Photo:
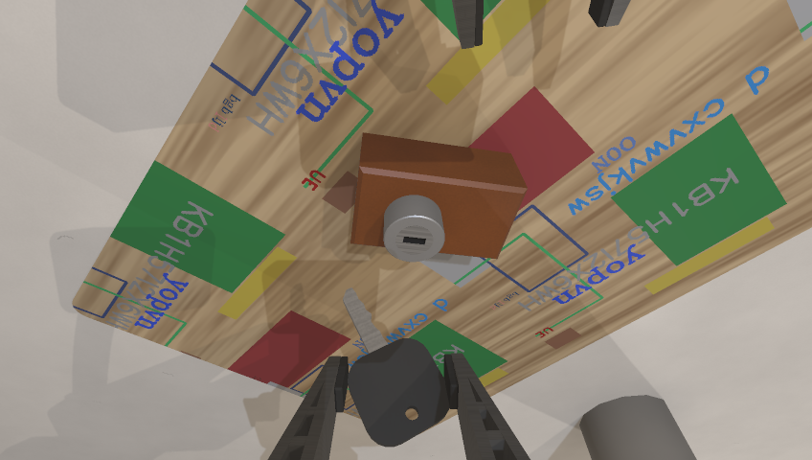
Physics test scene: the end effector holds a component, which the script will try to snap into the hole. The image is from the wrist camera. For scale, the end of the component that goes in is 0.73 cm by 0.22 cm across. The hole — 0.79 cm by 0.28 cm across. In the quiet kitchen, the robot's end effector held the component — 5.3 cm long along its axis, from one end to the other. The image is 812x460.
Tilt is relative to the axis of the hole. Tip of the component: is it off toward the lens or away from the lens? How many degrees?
Toward the lens, 12°

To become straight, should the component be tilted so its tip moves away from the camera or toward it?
It should be tilted so its tip moves away from the camera.

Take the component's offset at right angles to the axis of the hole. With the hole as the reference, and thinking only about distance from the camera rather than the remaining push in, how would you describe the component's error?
Further from the camera than the target

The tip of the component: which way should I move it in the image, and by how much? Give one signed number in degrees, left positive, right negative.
-27°

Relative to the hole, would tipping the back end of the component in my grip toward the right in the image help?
No

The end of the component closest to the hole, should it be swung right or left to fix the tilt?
It should be swung right.

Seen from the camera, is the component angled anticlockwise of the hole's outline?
Yes

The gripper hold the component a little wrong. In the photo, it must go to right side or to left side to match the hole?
Right side

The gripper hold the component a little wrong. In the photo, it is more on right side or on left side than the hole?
Left side
